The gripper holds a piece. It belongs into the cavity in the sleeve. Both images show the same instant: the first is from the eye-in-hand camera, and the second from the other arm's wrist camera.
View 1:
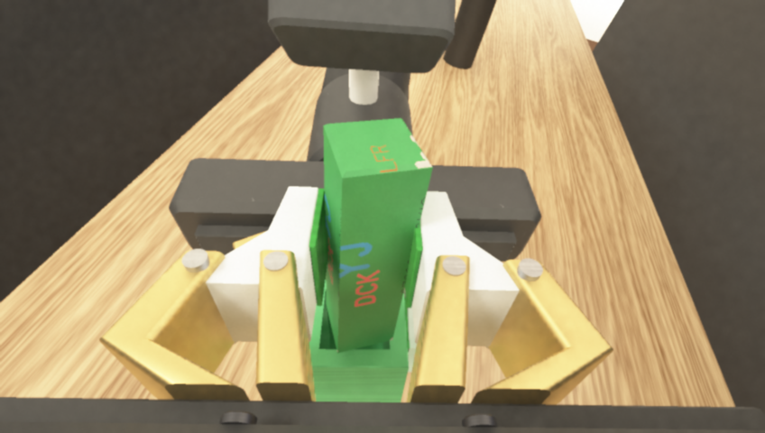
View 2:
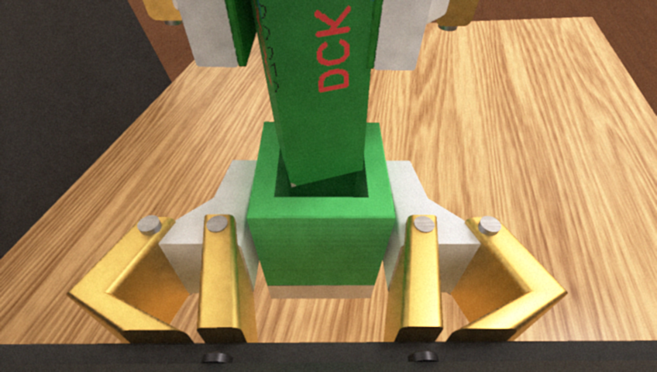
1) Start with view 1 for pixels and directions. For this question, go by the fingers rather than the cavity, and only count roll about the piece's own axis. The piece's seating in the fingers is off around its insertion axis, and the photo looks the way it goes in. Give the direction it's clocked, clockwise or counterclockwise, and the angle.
counterclockwise, 17°
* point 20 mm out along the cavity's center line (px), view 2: [321, 96]

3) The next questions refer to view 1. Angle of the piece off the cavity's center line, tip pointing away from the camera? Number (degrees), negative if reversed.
0
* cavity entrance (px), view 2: [321, 162]
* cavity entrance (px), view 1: [355, 317]
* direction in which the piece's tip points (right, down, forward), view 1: [-0.09, 0.71, 0.70]
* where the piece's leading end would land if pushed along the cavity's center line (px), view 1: [358, 323]
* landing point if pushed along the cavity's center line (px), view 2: [318, 157]
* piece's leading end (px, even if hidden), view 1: [358, 322]
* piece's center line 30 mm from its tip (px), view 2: [310, 42]
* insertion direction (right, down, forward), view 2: [-0.02, 0.64, 0.77]
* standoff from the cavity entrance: 1 mm
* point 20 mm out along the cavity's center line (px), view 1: [355, 282]

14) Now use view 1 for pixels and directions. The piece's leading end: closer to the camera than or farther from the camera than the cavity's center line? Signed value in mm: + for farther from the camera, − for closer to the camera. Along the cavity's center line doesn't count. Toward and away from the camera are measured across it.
-2

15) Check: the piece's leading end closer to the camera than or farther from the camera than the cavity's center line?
closer
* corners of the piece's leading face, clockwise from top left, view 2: [281, 141], [338, 129], [358, 170], [294, 185]

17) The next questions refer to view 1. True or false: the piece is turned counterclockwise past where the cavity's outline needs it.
True

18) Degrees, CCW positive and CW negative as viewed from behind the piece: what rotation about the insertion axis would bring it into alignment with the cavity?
-16°
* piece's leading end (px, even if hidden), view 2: [318, 155]

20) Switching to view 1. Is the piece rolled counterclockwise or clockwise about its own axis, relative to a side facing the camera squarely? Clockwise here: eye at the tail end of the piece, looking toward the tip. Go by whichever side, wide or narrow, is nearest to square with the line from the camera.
counterclockwise

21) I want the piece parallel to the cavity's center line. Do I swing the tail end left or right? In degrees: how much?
left, 2°

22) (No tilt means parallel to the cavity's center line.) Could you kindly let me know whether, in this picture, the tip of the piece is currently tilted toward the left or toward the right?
The tip is tilted toward the left.
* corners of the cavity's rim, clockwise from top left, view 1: [325, 289], [388, 290], [390, 349], [318, 349]
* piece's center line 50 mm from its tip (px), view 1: [369, 213]

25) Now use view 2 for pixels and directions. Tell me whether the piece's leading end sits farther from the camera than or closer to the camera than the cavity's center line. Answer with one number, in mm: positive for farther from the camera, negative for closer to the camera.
2

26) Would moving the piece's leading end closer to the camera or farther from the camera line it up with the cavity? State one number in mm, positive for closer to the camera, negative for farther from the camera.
2
